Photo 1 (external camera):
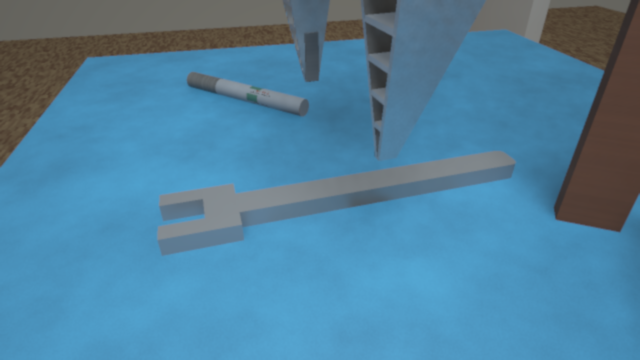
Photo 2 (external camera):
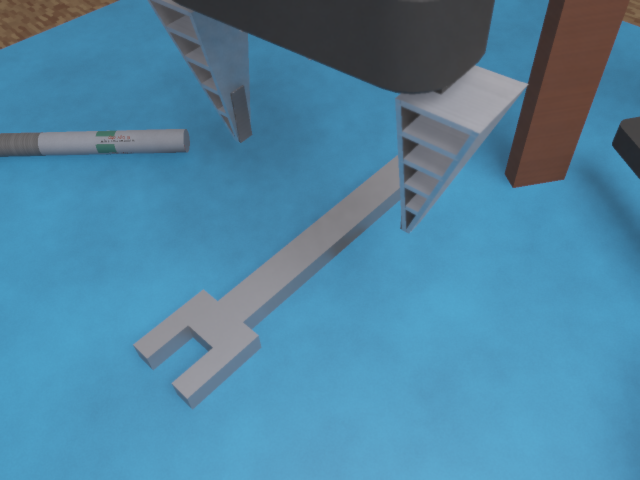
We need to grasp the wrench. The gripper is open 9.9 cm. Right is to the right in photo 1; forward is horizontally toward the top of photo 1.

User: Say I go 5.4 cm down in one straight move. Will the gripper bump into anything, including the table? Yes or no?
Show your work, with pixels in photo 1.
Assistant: Path of the gripper's tip: (341, 111) to (339, 192)
Height above the table: 6.6 cm to 1.2 cm
Nothing is in the way.
Answer: No
